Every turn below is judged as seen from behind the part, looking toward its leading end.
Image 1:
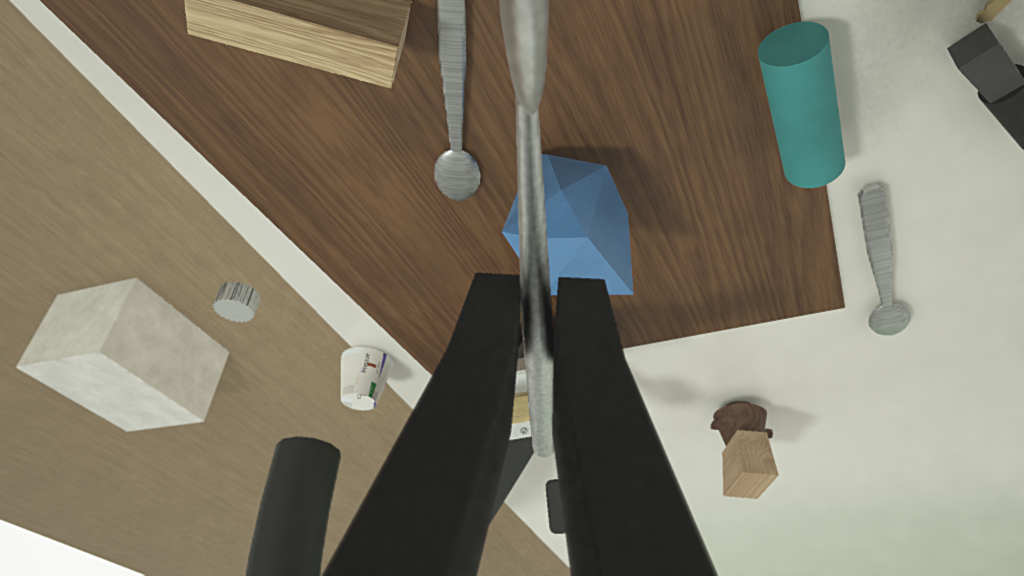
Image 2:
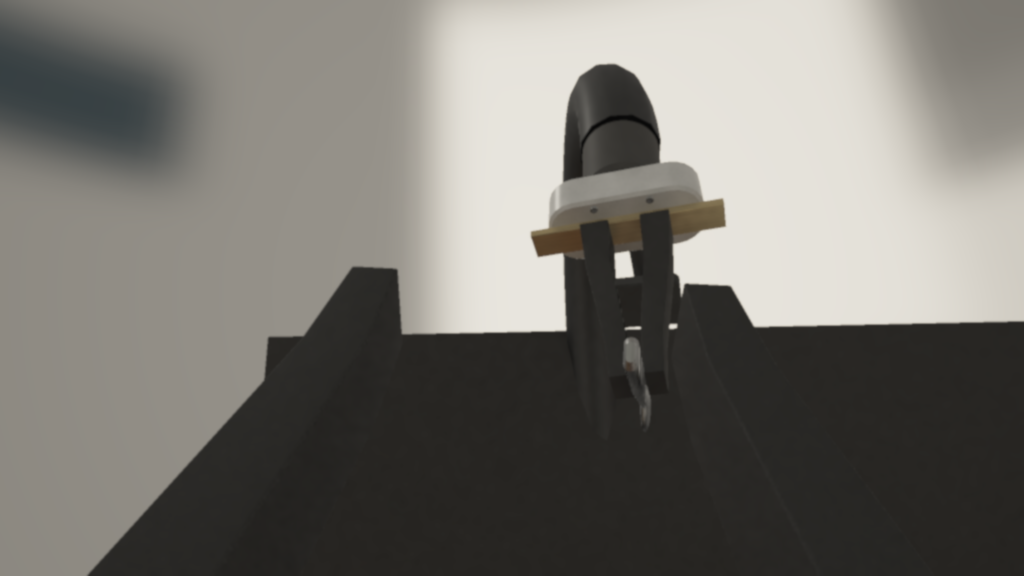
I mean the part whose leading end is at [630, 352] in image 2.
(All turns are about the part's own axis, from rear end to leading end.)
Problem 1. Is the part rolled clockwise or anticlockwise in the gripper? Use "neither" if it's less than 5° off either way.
anticlockwise
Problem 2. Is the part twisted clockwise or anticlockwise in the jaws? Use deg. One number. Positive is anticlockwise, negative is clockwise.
9
